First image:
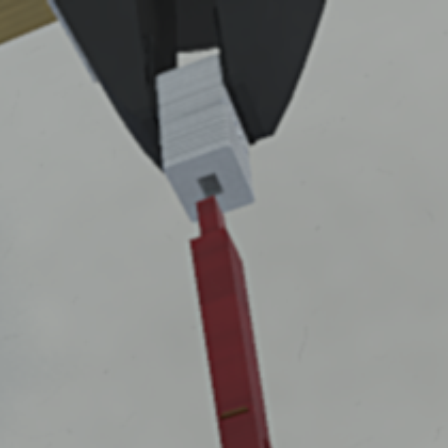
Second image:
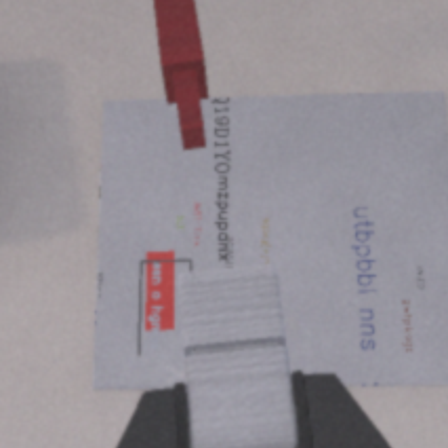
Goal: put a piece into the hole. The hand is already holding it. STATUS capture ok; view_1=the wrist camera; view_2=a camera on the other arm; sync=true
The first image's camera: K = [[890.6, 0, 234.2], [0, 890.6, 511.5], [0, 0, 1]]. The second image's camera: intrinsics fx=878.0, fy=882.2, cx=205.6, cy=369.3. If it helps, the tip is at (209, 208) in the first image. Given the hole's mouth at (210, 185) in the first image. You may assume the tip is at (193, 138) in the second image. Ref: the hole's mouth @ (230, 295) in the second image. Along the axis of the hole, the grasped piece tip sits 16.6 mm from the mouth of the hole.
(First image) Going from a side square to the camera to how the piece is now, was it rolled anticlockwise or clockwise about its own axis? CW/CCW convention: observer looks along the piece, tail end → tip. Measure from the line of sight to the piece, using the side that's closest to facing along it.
anticlockwise
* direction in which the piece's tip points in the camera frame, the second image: [0.12, 0.91, -0.40]
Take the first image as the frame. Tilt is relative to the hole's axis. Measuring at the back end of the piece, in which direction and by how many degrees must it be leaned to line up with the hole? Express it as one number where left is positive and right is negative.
+2°
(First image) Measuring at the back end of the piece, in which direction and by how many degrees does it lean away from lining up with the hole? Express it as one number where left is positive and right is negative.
-2°
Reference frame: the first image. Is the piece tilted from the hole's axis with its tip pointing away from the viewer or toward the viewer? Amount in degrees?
away, 3°
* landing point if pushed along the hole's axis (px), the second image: (203, 251)
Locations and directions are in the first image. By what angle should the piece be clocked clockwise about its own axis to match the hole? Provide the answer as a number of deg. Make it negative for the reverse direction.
0
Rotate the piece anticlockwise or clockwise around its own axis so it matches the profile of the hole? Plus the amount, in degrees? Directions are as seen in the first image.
0°
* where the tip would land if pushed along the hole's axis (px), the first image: (201, 131)
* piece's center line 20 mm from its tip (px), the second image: (176, 17)
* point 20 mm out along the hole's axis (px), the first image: (220, 276)
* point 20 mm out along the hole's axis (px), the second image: (217, 169)
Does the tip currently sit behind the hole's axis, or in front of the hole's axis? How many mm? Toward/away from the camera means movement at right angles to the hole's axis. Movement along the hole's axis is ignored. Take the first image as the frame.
in front, 11 mm
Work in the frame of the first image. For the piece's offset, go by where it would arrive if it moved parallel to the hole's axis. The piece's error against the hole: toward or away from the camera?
Toward
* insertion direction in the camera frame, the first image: [-0.09, -0.88, 0.46]
